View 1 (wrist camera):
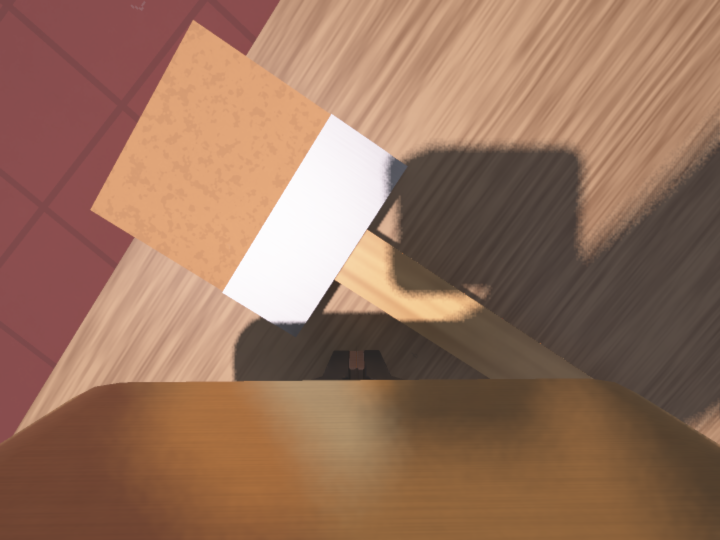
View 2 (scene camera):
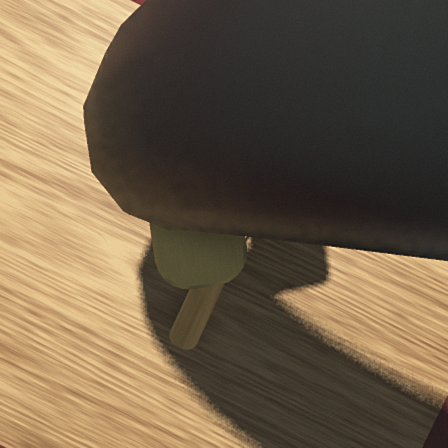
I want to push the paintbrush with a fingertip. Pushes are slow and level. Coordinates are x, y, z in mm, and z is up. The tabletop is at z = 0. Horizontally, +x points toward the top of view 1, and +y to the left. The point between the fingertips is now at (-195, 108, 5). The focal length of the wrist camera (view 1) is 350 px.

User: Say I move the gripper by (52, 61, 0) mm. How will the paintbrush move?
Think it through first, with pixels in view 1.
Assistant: The push goes from (356, 373) to (163, 217).
In view 1, it goes mostly left.
The center of mass is at (347, 250).
The push's line passes below the center of mass.
Pushing left, below the center of mass, turns it clockwise.
Answer: It slides, and turns clockwise by about 40° (seen from above).

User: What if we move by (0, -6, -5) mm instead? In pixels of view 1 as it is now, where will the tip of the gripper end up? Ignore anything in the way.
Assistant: (372, 367)

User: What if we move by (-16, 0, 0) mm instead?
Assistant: (356, 417)

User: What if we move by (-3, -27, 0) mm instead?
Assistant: (436, 382)
